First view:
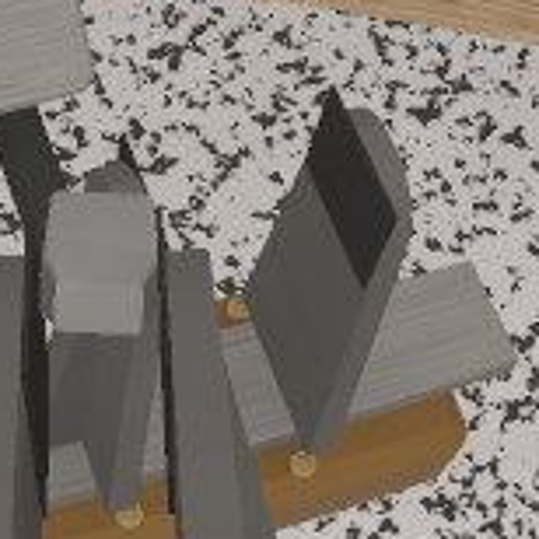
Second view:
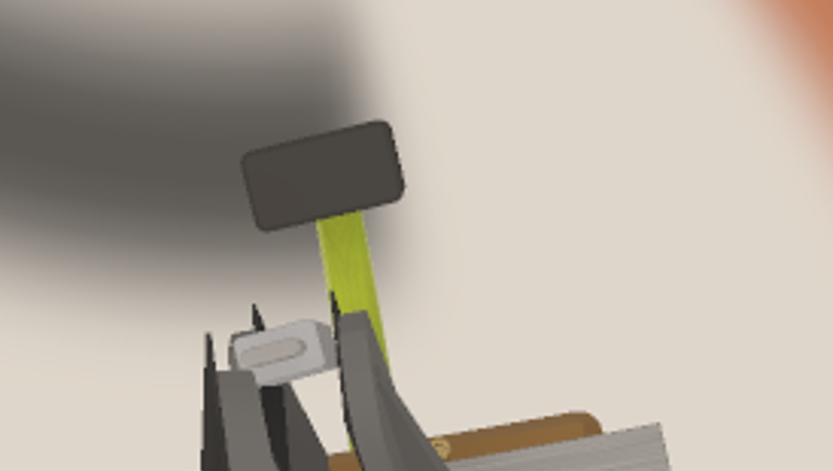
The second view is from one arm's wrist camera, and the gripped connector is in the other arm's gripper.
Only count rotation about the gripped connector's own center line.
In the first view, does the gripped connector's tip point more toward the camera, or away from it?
away
